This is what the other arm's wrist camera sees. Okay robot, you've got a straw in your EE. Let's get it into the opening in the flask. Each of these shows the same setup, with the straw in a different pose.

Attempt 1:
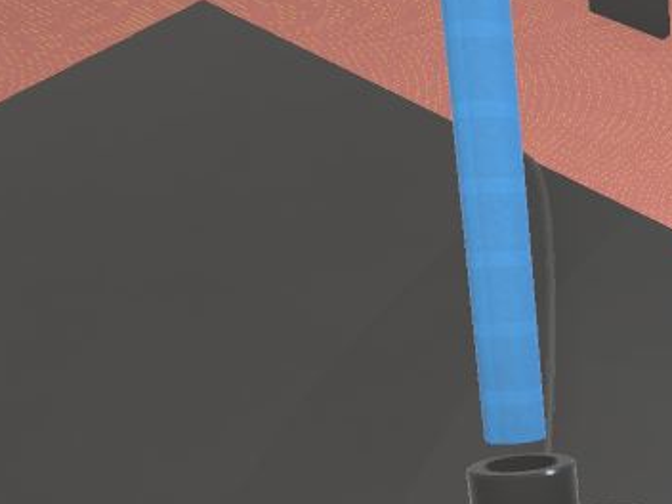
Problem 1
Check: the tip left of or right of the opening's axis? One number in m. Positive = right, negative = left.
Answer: -0.0004

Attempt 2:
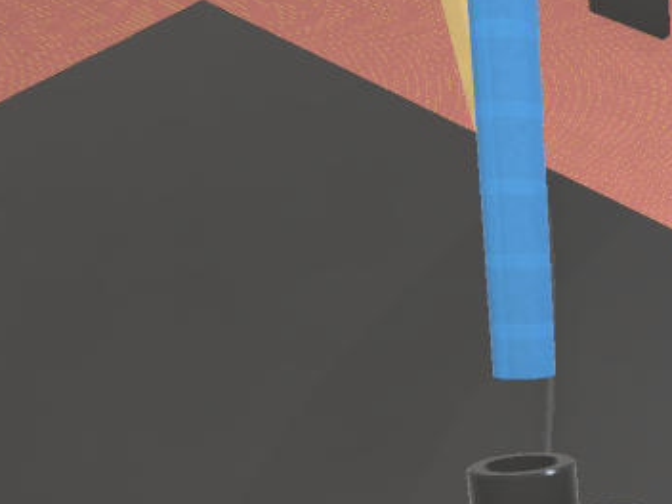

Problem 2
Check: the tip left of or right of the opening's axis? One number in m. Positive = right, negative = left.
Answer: 0.0015

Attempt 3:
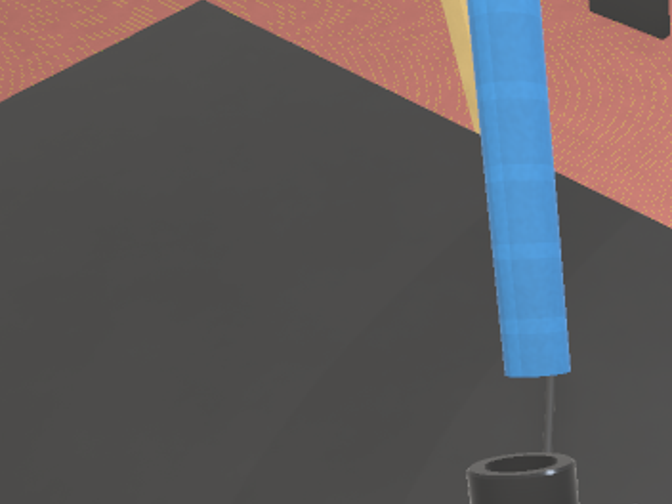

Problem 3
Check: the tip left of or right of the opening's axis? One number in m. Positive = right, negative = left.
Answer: 0.0032

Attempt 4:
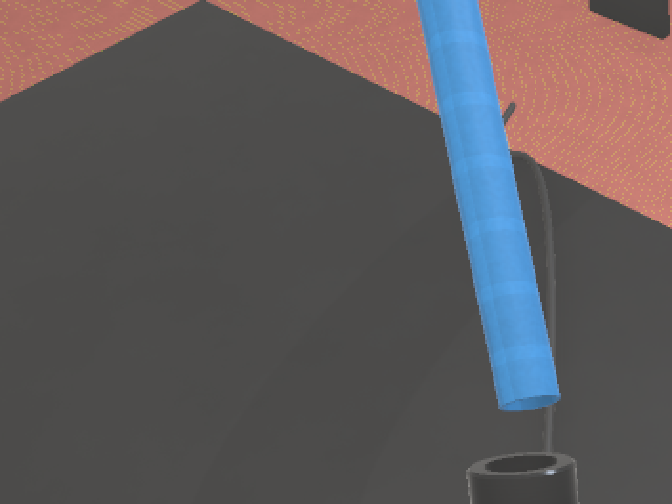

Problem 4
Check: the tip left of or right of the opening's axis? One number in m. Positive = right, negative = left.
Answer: 0.0020

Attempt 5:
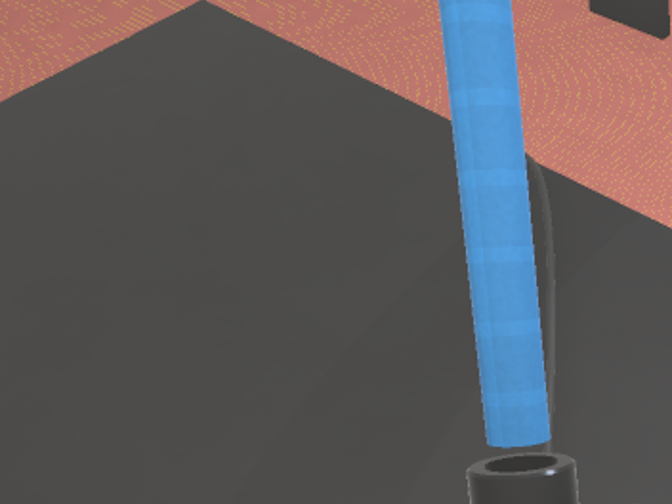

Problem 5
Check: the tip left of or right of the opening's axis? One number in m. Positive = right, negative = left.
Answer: 0.0000

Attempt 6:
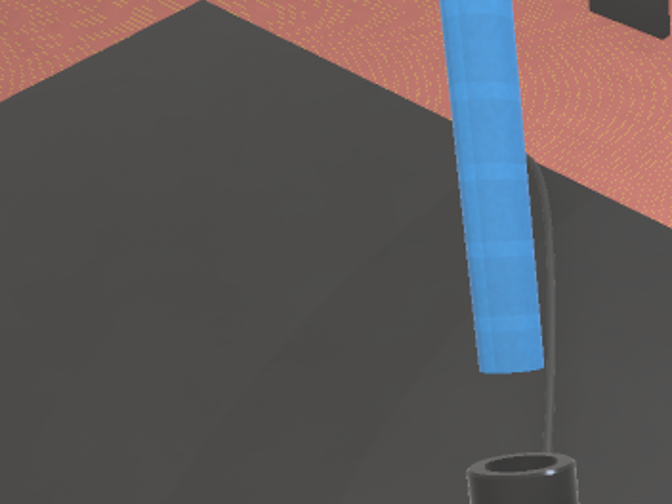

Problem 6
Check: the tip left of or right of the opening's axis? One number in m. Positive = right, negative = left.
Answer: 0.0000

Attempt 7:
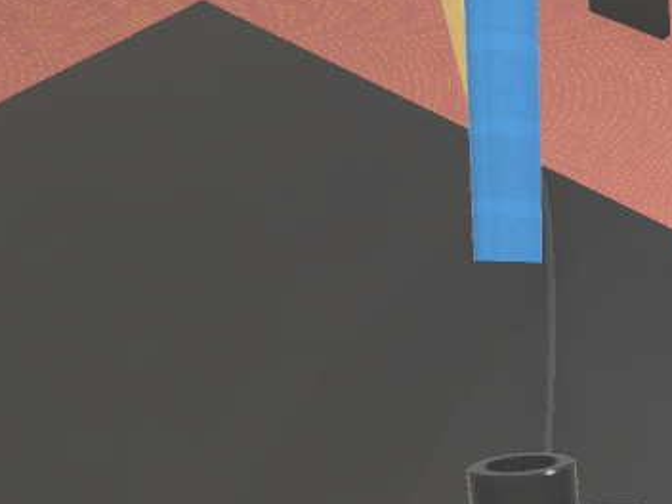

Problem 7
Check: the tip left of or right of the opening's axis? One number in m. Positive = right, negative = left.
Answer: 0.0009

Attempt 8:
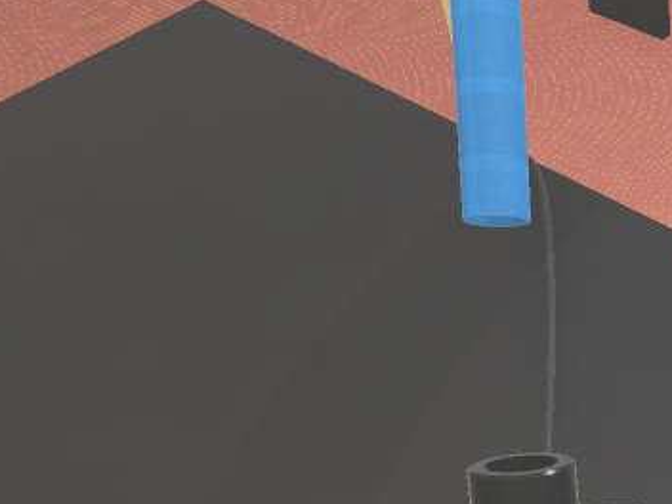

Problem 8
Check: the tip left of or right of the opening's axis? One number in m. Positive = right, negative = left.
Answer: 0.0000
